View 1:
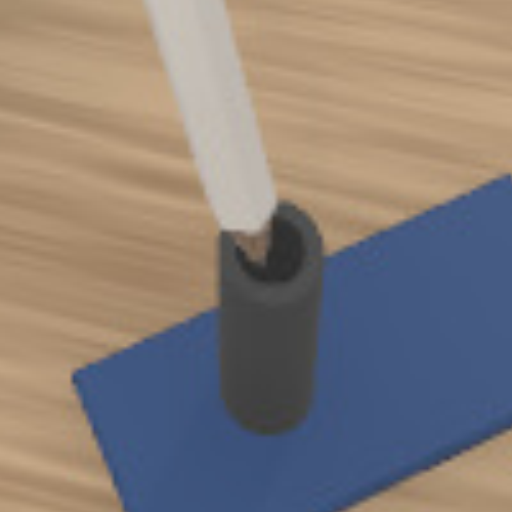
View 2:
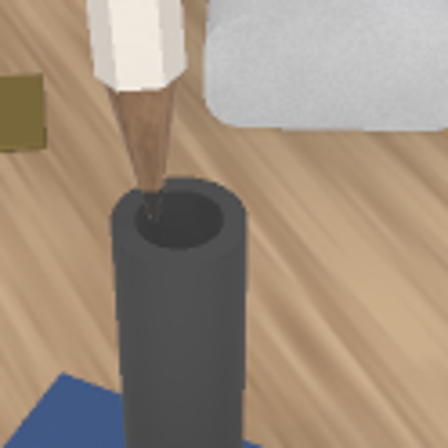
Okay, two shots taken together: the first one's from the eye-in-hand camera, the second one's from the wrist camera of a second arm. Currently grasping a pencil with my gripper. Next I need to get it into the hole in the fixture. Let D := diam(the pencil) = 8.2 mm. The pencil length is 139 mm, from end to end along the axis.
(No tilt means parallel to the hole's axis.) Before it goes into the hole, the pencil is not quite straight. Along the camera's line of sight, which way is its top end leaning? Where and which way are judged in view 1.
Away from the camera

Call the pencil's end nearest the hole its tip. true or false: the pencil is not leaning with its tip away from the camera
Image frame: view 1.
true

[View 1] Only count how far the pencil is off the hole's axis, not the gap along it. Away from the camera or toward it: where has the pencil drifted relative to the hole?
Toward it

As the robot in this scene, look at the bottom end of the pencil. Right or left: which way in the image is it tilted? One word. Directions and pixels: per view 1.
right

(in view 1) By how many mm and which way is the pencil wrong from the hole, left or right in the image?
1.1 mm left
